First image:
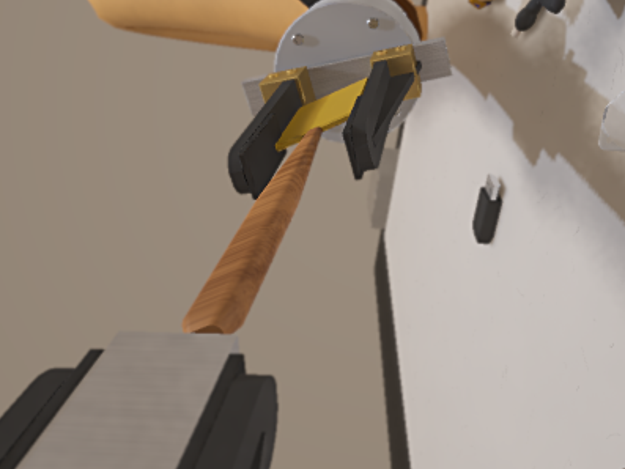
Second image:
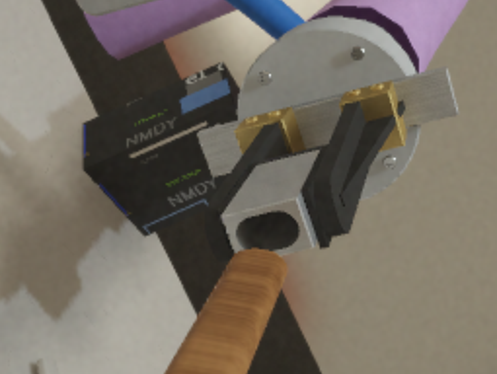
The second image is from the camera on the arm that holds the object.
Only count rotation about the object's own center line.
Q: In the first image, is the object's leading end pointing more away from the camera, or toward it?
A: toward

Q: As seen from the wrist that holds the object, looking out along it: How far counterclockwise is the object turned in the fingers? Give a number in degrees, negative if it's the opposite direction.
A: -12.7

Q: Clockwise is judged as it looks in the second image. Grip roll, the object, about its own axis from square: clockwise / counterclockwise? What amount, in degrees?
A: clockwise, 12.7°

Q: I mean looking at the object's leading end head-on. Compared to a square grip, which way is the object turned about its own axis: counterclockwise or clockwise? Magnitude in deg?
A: counterclockwise, 12.7°
